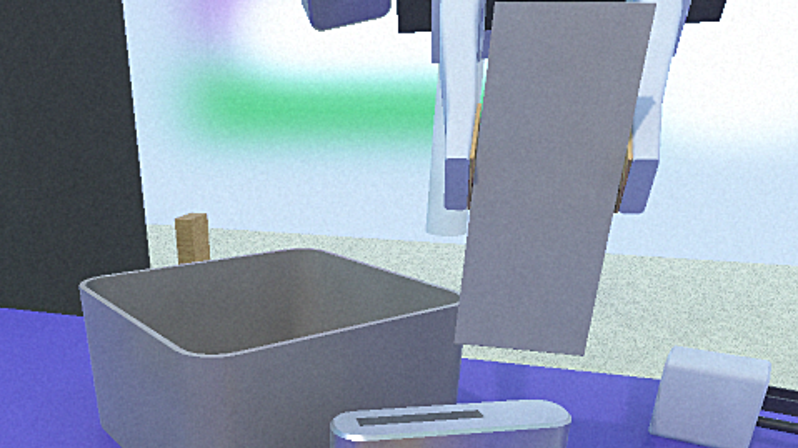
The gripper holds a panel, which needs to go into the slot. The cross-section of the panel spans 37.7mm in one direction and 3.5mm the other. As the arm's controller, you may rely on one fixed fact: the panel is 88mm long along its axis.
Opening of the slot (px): (420, 417)
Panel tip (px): (517, 348)
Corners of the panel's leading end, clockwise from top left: (454, 340), (582, 352), (583, 356), (454, 343)
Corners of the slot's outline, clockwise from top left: (355, 418), (478, 409), (484, 417), (359, 426)
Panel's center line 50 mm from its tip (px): (546, 170)
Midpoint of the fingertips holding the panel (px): (544, 186)
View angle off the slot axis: 65°
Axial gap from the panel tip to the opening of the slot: 21 mm
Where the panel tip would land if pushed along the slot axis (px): (508, 412)
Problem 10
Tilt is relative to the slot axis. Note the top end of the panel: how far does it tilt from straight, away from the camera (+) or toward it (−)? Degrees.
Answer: 2°
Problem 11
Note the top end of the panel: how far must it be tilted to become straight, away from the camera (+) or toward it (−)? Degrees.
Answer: -2°
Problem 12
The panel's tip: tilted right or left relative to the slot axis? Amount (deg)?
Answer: Left, 1°
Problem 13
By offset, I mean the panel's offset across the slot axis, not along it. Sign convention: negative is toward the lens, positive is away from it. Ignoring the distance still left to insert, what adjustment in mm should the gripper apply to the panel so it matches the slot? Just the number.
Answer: -10
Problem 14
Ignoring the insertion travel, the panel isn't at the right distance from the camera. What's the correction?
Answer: Bring it closer to the camera.
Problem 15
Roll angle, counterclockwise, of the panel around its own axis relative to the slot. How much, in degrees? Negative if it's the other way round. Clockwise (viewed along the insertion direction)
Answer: -23
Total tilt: 2°
